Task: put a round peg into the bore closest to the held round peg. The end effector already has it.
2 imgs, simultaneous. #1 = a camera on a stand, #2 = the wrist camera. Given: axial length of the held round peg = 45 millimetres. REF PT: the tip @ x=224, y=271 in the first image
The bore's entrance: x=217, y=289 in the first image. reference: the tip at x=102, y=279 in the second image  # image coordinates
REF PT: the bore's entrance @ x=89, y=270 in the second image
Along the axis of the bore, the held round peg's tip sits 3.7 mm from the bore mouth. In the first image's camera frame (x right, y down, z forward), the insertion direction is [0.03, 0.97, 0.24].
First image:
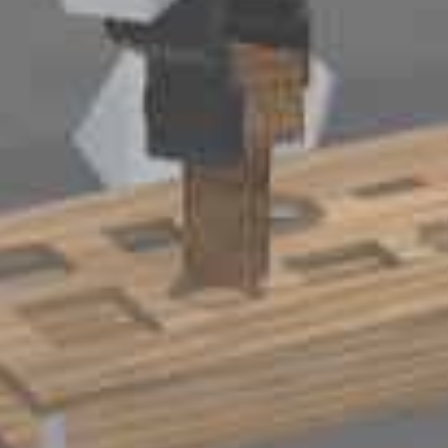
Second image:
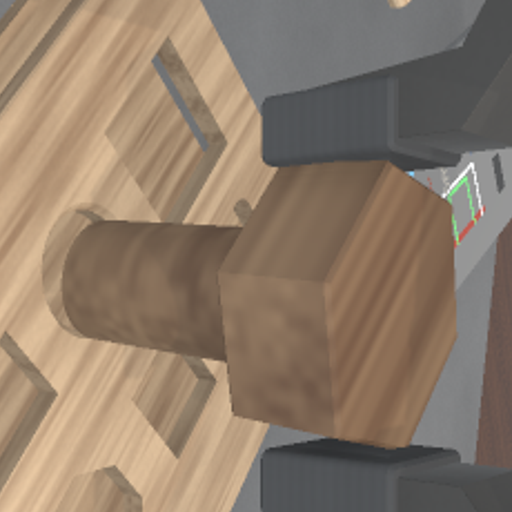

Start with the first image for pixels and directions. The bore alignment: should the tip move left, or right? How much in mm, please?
Left, 2 mm
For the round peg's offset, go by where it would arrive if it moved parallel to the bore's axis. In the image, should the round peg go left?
Yes
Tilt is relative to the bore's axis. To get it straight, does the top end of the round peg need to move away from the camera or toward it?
Toward
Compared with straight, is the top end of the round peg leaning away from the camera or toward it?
Away
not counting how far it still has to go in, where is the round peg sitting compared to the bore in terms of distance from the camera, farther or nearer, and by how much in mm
farther, 1 mm
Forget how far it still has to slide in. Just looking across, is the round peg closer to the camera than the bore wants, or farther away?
farther away
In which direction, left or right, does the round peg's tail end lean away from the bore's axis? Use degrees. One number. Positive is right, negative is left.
1
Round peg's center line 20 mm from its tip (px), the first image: x=226, y=178
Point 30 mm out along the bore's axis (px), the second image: x=263, y=269
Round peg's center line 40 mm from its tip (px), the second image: x=360, y=309
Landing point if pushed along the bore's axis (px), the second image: x=83, y=279
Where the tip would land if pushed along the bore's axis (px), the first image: x=225, y=287
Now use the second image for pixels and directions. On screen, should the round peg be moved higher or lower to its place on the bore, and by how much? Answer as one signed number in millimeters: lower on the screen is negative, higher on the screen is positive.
+1 mm
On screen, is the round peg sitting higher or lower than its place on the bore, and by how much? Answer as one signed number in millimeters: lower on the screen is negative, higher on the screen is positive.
-1 mm
